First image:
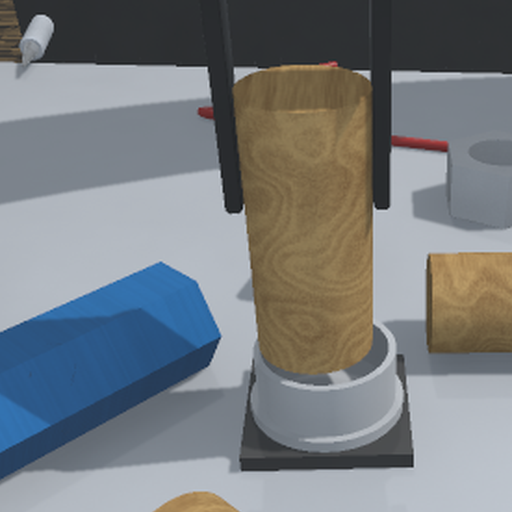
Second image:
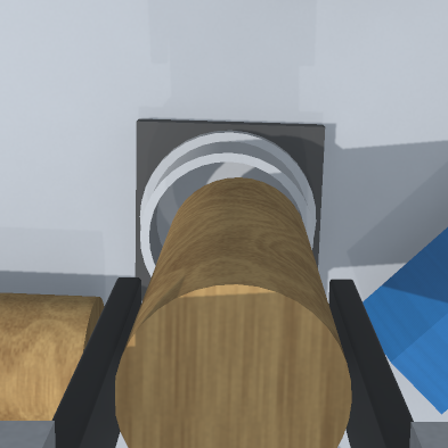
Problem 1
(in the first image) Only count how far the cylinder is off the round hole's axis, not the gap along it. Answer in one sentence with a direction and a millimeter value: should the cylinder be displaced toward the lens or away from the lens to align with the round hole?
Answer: It should be displaced 1.2 mm toward the lens.
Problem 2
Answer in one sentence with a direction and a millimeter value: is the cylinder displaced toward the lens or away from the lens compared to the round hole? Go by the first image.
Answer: It is displaced 1.2 mm away from the lens.
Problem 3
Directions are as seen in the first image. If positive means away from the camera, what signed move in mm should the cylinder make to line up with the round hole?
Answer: -1.2 mm
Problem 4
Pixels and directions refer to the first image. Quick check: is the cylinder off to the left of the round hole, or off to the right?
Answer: It's off to the left.
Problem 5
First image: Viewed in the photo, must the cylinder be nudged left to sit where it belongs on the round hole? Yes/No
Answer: No
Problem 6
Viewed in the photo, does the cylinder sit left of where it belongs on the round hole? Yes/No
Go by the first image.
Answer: Yes
